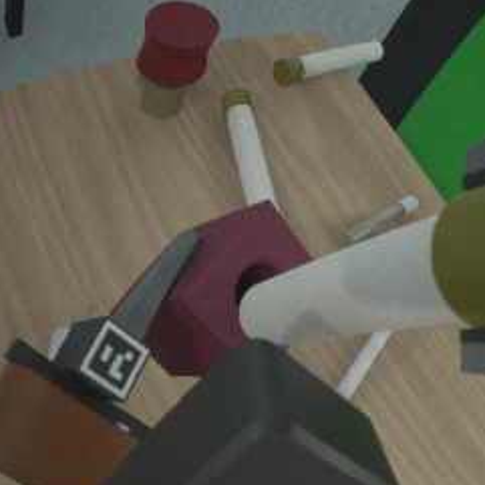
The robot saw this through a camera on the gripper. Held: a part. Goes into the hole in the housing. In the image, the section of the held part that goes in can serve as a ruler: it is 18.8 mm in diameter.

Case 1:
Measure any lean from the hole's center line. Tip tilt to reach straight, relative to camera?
13° toward the camera.
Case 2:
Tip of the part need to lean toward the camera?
Yes
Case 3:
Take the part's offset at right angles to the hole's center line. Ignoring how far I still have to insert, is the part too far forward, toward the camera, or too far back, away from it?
It's too far forward.
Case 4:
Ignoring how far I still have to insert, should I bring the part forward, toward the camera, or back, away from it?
I should bring it back.
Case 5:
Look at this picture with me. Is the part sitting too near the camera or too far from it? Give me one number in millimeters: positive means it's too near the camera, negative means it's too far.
+6.5 mm
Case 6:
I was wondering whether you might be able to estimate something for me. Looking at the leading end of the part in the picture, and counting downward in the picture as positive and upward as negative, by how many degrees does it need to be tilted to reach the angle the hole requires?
-4°
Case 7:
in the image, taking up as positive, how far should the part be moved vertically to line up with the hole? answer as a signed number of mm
+5.8 mm
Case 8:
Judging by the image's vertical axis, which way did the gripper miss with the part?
Down
